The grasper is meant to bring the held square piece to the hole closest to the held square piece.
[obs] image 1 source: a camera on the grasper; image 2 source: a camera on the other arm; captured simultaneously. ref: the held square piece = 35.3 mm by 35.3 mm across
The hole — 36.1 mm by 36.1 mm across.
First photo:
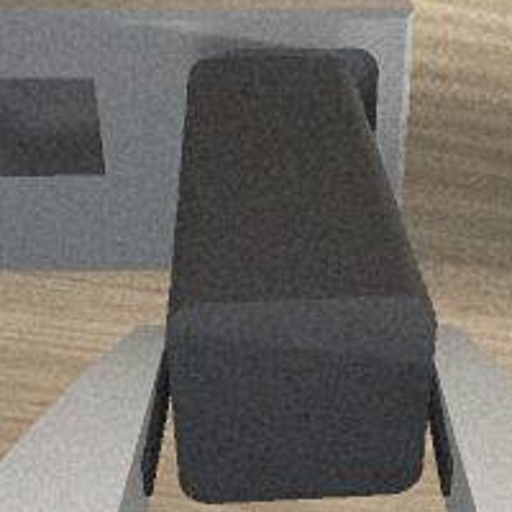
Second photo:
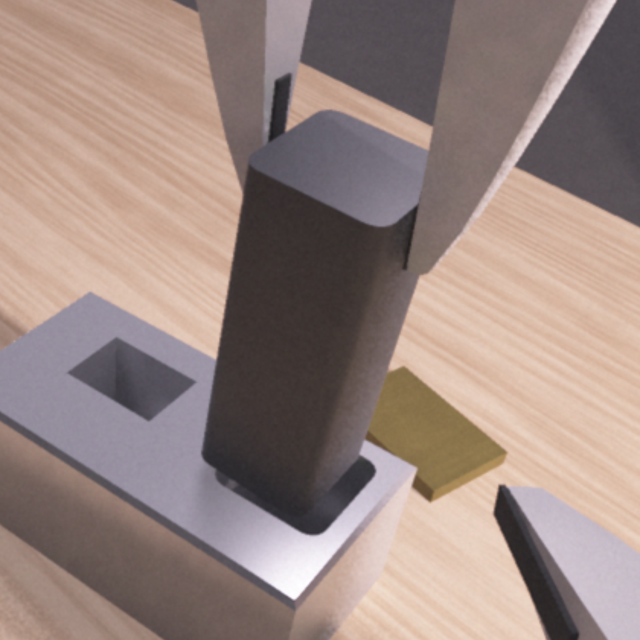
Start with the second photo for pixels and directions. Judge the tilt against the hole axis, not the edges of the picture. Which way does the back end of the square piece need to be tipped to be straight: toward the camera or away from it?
The back end needs to be tipped away from the camera.

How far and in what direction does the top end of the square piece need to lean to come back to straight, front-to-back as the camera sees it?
2° away from the camera

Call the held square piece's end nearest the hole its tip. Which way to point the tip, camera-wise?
Toward the camera.

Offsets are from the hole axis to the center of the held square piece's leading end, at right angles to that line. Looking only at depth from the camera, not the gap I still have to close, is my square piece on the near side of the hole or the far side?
It's on the far side.

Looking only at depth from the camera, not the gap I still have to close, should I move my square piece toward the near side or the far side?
Toward the near side.

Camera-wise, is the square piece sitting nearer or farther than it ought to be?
farther

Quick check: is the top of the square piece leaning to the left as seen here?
No.

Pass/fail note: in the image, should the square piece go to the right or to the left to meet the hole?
To the right

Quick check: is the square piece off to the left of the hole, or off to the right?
It's off to the left.
